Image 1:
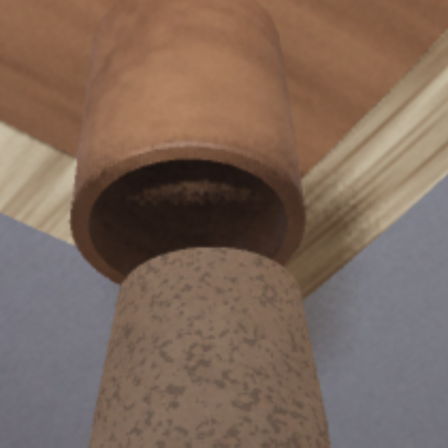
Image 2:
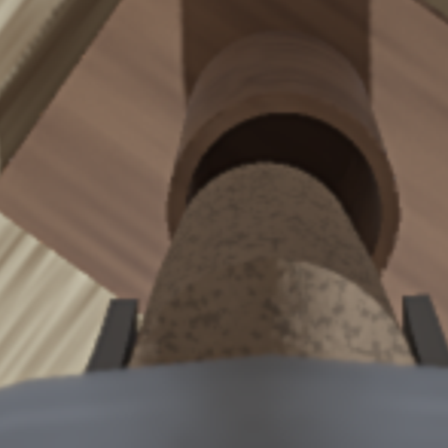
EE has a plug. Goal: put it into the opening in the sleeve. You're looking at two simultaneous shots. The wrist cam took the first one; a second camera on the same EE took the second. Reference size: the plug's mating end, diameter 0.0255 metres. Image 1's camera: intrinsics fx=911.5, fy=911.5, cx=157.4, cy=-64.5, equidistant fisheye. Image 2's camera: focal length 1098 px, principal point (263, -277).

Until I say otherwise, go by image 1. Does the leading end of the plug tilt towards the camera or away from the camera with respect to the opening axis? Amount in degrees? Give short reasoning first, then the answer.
Leading end at (209, 303)
10 mm back along its center line: (209, 372)
If it were straight, that would be at (211, 371)
The difference has a component of 1.5 px away from the camera
At about 4.66 px/mm, that's 1.5 / 4.66 = 0.3 mm
Its tail end leans asin(0.3 / 10) = 2° that way, so its leading end points towards the camera
Answer: towards, 2°
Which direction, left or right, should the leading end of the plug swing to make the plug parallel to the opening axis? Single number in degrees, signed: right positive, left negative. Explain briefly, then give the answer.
Leading end at (209, 303)
10 mm back along its center line: (209, 372)
If it were straight, that would be at (211, 371)
The difference has a component of 1.6 px left
At about 8.84 px/mm, that's 1.6 / 8.84 = 0.2 mm
Its tail end leans asin(0.2 / 10) = 1° that way, so its leading end points right
Answer: -1
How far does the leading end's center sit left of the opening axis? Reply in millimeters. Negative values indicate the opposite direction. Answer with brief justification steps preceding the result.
Leading end at (209, 303), opening at (188, 230)
Gap along the axis ≈ 12.8 mm
Pushed straight in, it lands at (207, 227)
Its miss has a component of 19.3 px right
Scale that way ≈ 7.65 px/mm
Offset = 19.3 / 7.65 = 2.5 mm
Answer: -2.5
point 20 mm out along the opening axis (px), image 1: (189, 354)
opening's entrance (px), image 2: (283, 212)
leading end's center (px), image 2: (264, 257)
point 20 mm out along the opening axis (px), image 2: (286, 279)
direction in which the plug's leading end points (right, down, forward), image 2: [-0.02, 0.09, 1.00]
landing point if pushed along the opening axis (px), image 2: (264, 216)
